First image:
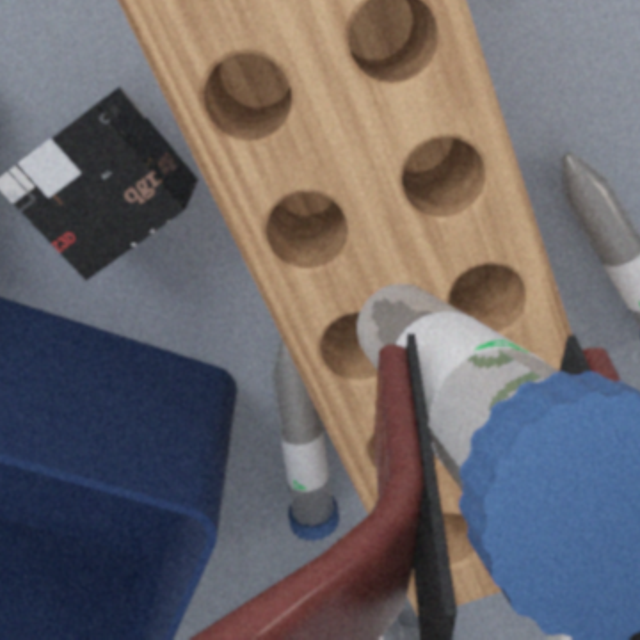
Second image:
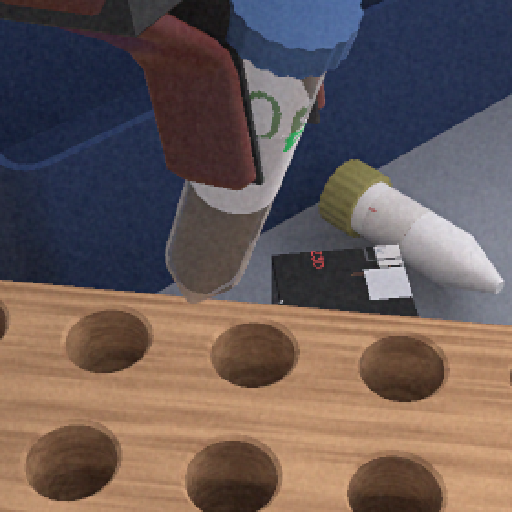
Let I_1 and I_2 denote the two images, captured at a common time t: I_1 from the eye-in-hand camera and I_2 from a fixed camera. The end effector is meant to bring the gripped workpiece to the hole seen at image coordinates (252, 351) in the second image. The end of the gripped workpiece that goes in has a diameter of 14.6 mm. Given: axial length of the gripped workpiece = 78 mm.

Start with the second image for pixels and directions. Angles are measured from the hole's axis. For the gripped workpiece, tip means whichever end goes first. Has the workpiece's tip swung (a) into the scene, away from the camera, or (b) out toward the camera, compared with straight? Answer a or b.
a

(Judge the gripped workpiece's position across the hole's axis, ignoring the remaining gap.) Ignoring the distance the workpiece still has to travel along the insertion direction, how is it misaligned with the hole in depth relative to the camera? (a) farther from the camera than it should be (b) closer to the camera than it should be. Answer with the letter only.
b

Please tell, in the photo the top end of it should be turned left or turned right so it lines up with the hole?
left
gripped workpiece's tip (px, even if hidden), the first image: (385, 312)
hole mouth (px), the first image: (307, 232)
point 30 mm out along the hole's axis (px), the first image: (309, 295)
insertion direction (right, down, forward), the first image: [-0.03, -0.34, 0.94]
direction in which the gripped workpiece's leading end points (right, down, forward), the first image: [-0.11, -0.03, 0.99]
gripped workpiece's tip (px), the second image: (193, 295)
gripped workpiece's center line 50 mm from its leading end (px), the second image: (249, 131)
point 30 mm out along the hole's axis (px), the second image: (250, 251)
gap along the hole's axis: 28.0 mm
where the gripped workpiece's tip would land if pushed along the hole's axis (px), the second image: (200, 388)
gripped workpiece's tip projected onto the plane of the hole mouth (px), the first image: (370, 251)
